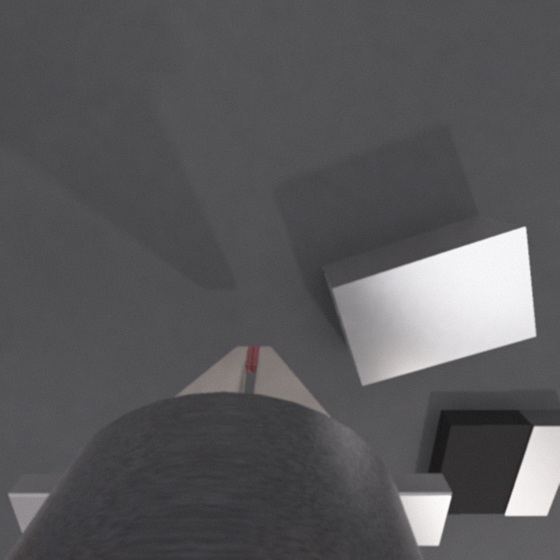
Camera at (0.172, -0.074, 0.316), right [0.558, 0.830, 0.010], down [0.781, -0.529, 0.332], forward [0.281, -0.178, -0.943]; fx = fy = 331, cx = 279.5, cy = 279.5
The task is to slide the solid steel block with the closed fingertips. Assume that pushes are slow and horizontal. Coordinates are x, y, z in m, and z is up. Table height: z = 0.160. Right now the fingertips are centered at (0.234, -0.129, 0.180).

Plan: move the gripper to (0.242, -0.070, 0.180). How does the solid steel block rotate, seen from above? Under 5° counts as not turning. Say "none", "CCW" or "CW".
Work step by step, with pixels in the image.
The push goes from (254, 349) to (373, 297).
In the image, it goes mostly right.
The center of mass is at (421, 298). Projected to the push's height, it's at (426, 303).
The push's line passes above the center of mass.
Pushing right, above the center of mass, turns it clockwise.
Answer: CW

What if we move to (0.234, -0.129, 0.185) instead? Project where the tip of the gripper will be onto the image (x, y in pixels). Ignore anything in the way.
(253, 355)
